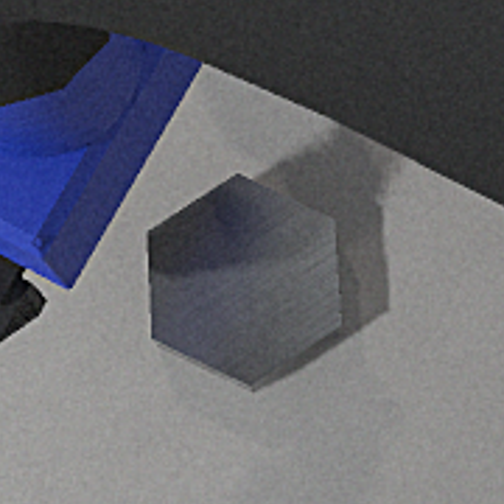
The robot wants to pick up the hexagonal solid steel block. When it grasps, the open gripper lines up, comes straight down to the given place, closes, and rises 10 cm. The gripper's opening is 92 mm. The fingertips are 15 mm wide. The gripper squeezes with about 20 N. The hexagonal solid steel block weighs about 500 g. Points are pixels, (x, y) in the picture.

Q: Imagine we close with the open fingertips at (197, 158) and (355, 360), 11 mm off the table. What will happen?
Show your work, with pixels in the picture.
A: Way in: clear.
The fingers overlap it by 7 mm from their tips.
Width at the pads: 65 mm
Once gripped, the pads press on it head-on.
Weight: about 500 g
Center of mass: (245, 283), 14 mm horizontally from the middle of where it's gripped
The pads can hold that.
Answer: It's held firmly, and lifts cleanly.
